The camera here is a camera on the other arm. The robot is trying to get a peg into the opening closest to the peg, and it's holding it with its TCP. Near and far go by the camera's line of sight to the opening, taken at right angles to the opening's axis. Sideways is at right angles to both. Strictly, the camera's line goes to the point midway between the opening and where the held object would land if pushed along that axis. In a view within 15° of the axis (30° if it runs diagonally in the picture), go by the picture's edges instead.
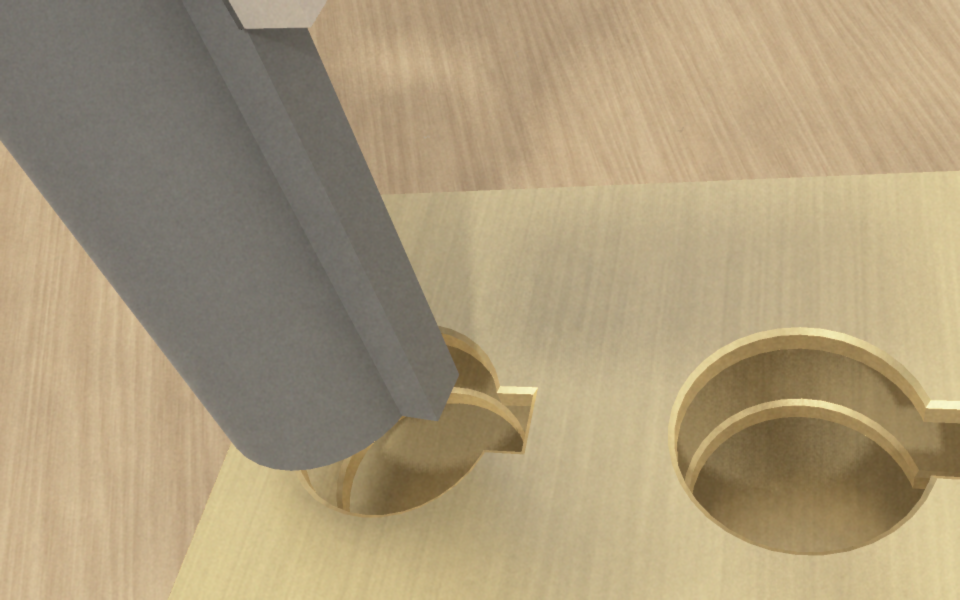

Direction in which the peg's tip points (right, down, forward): [0.26, 0.68, 0.69]
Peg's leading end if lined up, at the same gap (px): (369,377)

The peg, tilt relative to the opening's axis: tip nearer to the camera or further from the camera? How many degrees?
Nearer, 4.0°

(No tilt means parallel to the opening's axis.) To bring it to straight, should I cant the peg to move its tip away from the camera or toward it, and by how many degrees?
Tip away from the camera, 4.0°

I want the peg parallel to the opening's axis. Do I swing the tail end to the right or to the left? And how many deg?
Left, 3.2°

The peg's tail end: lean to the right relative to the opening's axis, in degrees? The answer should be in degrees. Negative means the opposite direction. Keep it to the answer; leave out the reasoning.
3.2
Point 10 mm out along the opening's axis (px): (375,387)

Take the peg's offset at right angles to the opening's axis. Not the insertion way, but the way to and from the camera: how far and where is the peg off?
5.0 mm too far from the camera

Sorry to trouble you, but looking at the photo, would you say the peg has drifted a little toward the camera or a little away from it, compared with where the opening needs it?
away
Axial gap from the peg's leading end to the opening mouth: 13.5 mm
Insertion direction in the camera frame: [0.27, 0.61, 0.75]

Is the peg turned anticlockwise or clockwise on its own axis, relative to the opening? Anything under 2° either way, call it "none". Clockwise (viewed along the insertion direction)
Clockwise

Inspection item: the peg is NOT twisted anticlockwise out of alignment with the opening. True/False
True
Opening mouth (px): (392,413)
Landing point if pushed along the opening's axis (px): (351,419)
